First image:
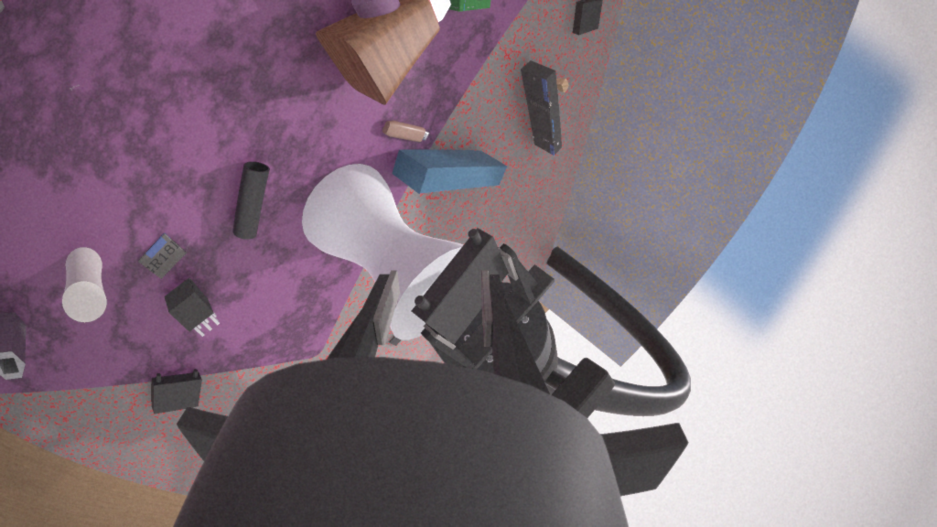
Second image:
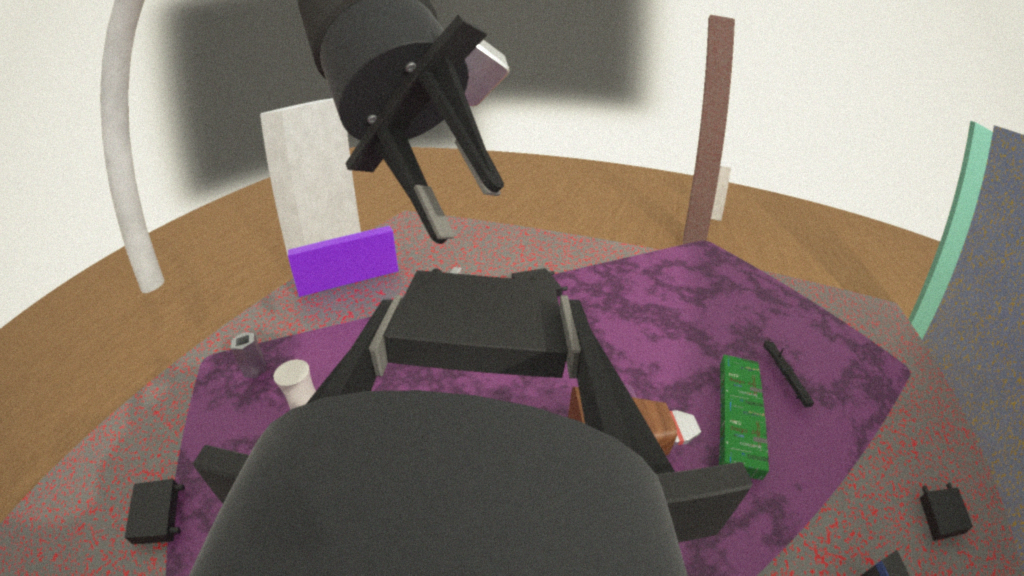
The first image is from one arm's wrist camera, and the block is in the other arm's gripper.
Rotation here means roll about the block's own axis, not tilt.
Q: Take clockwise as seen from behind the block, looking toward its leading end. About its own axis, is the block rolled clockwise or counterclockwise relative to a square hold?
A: Clockwise
